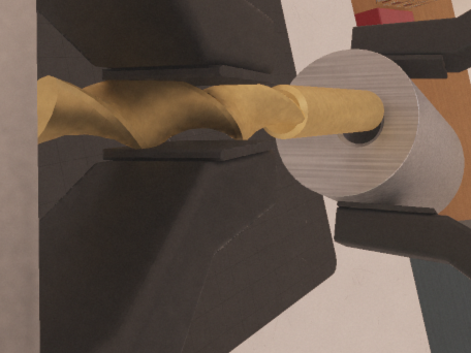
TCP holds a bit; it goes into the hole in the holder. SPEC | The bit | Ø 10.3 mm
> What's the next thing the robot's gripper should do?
Swing the bit's tail end 17° up in the image, pivoting on its leading end. Shift the bit 2.4 mm left and 2.3 mm down in the image. Then guide it straight in.
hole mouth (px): (359, 122)
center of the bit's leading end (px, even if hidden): (365, 110)
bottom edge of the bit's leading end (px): (367, 126)
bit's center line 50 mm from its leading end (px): (279, 111)
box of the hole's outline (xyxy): [339, 102, 379, 142]
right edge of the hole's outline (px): (379, 119)
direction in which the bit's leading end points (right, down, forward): [0.47, 0.01, 0.88]
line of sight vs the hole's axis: 25°
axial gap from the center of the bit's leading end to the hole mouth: 1.7 mm
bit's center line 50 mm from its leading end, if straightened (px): (277, 36)
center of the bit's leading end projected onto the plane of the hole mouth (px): (367, 112)
